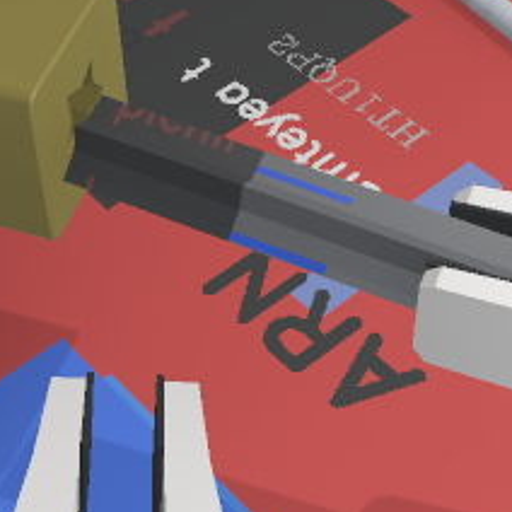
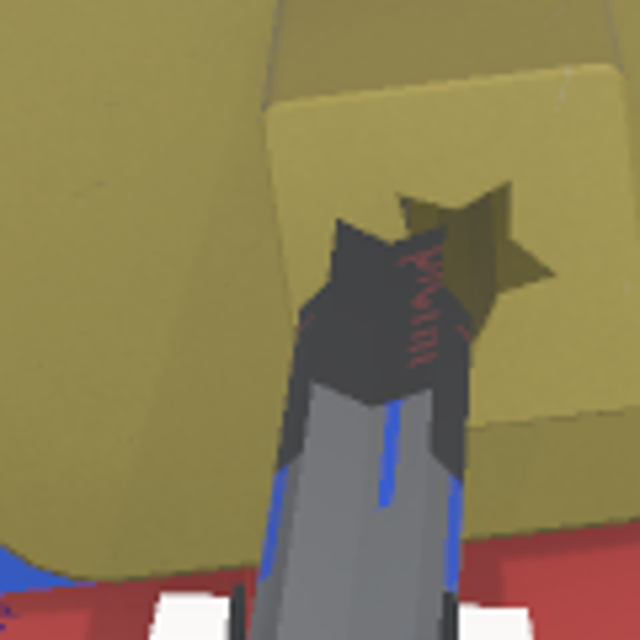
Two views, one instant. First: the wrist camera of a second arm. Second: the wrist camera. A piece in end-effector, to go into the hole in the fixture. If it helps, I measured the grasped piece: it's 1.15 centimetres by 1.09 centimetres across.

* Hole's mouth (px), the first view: (84, 108)
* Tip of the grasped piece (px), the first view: (85, 142)
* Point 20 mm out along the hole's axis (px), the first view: (239, 143)
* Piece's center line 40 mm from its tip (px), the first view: (403, 256)
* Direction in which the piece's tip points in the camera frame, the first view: [-0.91, -0.31, 0.27]
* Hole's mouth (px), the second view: (462, 260)
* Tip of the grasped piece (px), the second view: (387, 287)
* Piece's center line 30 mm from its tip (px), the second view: (361, 538)
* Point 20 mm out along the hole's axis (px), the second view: (467, 383)
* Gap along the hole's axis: 2.2 mm
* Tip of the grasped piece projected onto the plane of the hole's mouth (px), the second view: (388, 274)
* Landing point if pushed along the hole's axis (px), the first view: (68, 138)
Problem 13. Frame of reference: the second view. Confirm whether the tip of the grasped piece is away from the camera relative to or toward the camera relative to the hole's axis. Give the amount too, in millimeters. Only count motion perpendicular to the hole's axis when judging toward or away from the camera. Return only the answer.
Away, 0.9 mm
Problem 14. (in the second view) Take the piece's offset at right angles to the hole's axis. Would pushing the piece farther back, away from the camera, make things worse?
Yes
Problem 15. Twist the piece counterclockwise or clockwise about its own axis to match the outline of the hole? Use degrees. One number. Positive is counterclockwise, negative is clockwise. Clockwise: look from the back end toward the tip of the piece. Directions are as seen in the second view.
10
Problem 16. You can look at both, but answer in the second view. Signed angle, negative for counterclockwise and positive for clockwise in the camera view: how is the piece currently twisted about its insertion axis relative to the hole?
10°
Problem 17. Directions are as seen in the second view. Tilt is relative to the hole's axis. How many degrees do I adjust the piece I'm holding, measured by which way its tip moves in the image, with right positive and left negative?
-3°
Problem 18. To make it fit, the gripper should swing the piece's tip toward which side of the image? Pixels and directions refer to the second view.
Left
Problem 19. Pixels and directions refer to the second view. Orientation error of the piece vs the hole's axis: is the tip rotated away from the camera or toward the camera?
Toward
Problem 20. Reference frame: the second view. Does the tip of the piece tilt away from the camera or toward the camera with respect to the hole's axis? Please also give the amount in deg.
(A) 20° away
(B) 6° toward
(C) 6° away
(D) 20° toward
B
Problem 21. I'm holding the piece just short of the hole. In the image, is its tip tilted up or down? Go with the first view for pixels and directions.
Up
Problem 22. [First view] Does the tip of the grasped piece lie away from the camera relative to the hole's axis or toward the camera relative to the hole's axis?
Toward
